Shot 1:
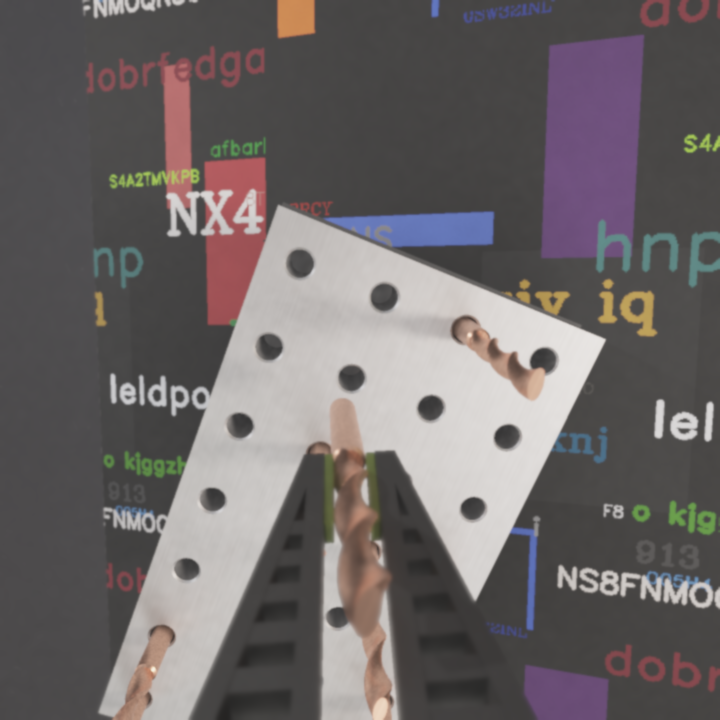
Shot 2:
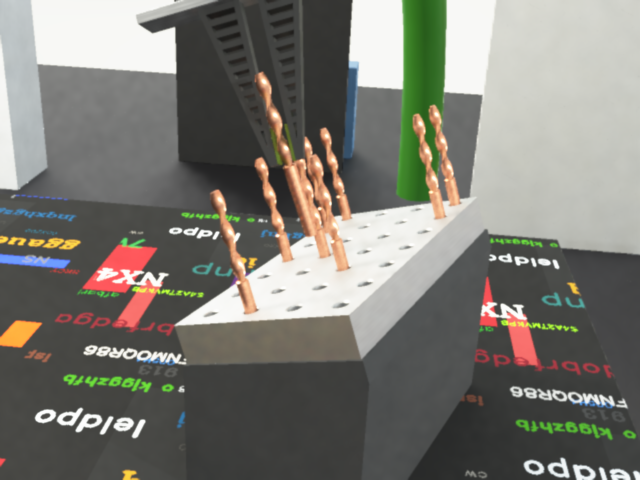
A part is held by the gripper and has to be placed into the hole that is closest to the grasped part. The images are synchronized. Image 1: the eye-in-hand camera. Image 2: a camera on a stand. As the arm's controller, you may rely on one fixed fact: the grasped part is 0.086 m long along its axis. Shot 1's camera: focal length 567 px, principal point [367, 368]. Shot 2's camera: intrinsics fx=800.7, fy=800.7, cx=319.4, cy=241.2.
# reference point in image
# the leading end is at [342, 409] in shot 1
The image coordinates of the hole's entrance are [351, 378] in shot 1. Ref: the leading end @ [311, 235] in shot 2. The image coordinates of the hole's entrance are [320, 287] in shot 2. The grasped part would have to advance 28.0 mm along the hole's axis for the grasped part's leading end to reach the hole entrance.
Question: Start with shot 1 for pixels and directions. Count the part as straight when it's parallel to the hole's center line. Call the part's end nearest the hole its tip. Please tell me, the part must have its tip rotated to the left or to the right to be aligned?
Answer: To the right.

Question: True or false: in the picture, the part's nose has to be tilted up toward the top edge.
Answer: True

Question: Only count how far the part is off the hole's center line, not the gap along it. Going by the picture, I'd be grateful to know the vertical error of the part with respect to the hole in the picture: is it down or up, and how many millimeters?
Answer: Down, 1 mm

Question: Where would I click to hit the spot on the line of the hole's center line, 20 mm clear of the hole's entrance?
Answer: [352, 396]

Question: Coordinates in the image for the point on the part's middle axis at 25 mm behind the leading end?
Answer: [346, 440]

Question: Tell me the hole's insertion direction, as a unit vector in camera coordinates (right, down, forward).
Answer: [-0.05, -0.23, 0.97]

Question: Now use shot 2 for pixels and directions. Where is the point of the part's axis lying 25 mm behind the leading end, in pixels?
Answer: [297, 190]

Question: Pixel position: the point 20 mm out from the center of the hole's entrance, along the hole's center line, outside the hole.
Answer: [310, 251]

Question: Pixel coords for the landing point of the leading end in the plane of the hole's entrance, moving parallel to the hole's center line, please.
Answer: [325, 285]

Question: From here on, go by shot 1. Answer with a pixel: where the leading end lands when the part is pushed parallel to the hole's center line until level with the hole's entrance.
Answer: [342, 382]

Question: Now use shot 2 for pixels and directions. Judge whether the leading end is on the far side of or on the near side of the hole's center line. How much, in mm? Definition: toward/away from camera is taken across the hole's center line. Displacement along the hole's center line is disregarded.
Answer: 1 mm to the far side
